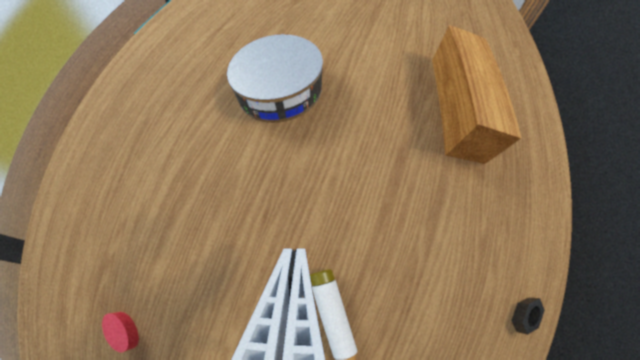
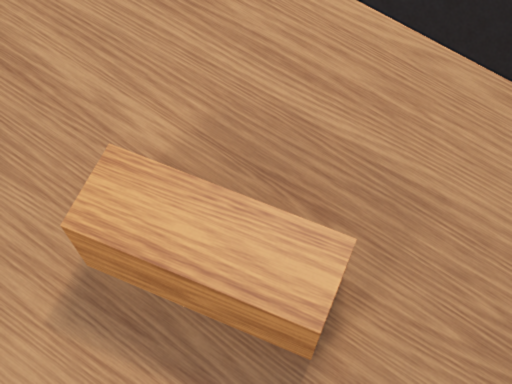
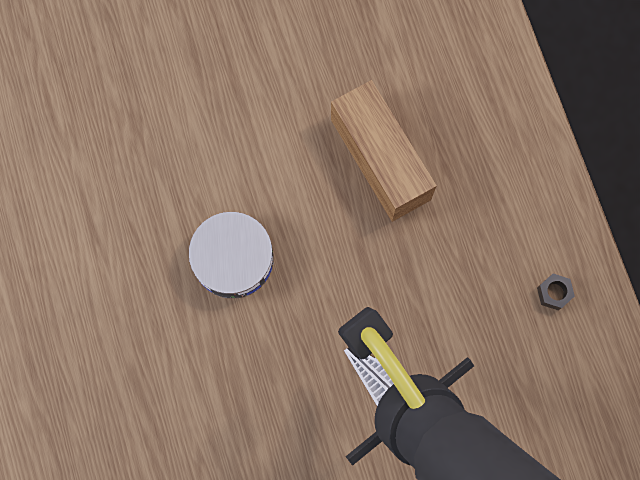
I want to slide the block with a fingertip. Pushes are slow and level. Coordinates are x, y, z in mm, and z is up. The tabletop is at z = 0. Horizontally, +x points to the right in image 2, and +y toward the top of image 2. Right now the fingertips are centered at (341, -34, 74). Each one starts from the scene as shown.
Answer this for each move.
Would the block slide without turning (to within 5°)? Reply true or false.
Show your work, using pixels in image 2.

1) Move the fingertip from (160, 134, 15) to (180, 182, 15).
Center of mass: (211, 253)
Path: (61, 307) to (109, 221)
Looking along the push, its line passes 61 mm left of the center of mass.
Pushing on the left turns it clockwise.
Answer: false

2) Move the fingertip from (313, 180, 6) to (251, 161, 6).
Center of mass: (211, 253)
Path: (354, 232) to (241, 263)
Looking along the push, its line passes 2 mm left of the center of mass.
The fingertip meets that side 50° from head-on, so it slides along it, and the force ends up left of the center of mass.
That turns it clockwise.
Answer: false

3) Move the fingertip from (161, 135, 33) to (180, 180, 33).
Center of mass: (211, 253)
Path: (56, 295) to (102, 211)
Looking along the push, its line passes 60 mm left of the center of mass.
Pushing on the left turns it clockwise.
Answer: false
